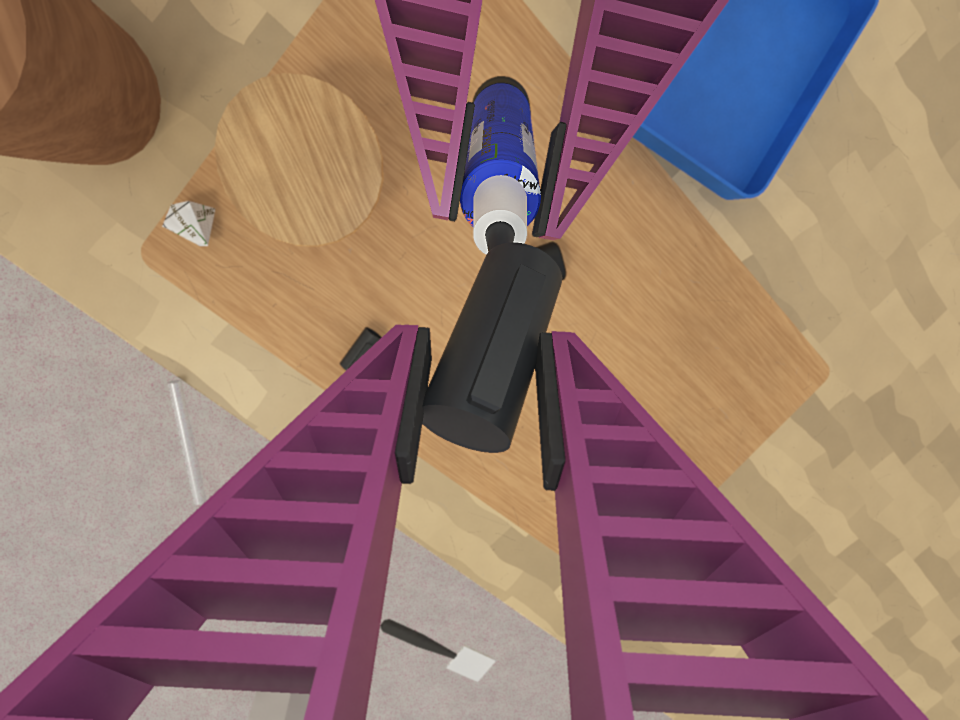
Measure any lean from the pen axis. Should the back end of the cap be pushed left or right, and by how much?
Right, 18°
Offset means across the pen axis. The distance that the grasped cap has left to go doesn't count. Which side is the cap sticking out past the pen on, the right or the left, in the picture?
right
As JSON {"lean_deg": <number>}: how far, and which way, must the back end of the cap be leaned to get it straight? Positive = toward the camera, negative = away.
{"lean_deg": 12}
